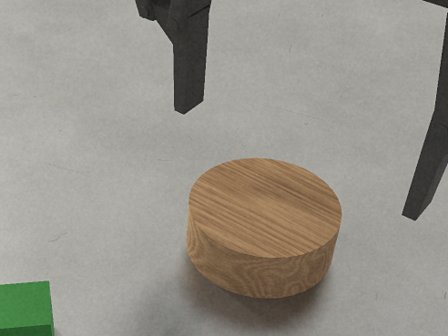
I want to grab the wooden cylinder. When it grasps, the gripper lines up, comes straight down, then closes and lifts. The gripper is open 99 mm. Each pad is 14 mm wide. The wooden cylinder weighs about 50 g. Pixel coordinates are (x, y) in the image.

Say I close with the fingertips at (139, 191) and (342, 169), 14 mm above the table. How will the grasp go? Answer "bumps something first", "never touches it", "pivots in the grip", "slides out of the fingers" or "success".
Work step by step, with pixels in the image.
Way in: clear.
The fingers overlap it by 10 mm from their tips.
They meet a corner or a slope.
That's too steep for friction to hold.
Answer: slides out of the fingers
